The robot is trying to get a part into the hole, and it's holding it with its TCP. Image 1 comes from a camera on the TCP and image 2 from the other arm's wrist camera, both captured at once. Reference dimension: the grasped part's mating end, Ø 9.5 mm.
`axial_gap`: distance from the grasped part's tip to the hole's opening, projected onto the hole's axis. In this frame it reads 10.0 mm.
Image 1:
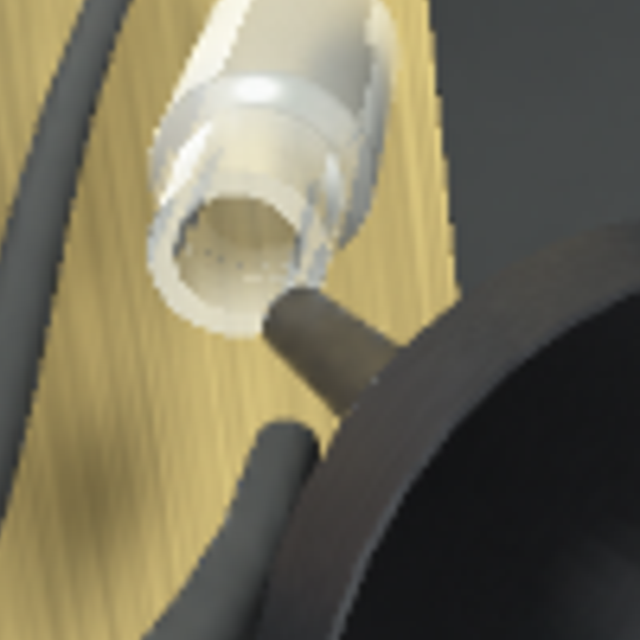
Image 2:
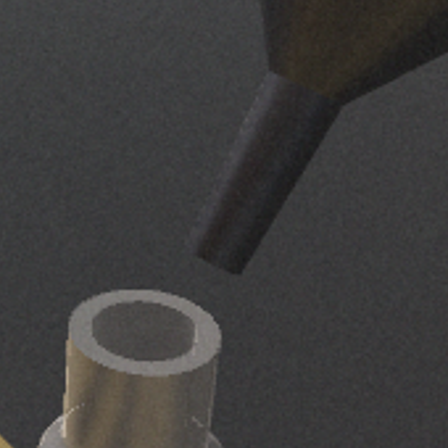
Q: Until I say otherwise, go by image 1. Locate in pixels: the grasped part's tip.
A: [296, 321]

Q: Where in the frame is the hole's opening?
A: [237, 253]

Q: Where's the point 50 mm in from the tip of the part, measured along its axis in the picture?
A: [545, 528]

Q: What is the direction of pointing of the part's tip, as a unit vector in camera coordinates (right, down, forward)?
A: [-0.54, -0.21, 0.81]

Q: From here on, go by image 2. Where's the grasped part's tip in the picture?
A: [212, 260]

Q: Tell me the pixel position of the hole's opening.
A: [143, 330]

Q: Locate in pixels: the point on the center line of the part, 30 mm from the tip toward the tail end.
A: [333, 37]

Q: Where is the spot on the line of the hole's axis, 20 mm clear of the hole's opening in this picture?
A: [155, 192]

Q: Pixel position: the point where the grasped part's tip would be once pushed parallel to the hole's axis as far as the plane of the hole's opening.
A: [204, 326]

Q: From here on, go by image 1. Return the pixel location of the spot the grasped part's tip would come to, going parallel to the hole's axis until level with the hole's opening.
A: [306, 279]

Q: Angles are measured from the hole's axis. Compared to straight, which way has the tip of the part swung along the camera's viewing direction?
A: Away from the camera

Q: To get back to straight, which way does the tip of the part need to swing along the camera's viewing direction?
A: Toward the camera

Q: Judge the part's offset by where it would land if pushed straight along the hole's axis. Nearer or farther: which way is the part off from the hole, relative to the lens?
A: Farther

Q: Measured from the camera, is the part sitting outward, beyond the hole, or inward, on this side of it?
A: Outward

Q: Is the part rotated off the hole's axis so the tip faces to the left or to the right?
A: left

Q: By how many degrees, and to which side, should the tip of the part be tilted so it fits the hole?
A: 28.7° to the right

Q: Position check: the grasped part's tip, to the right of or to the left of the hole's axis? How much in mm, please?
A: right, 7.7 mm

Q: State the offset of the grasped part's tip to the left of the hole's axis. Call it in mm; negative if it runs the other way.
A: -7.7

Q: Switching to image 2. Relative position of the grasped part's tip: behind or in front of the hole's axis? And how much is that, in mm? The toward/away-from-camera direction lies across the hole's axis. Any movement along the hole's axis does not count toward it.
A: behind, 2.3 mm

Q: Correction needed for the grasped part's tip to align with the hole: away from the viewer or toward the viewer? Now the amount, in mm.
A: toward, 2.3 mm
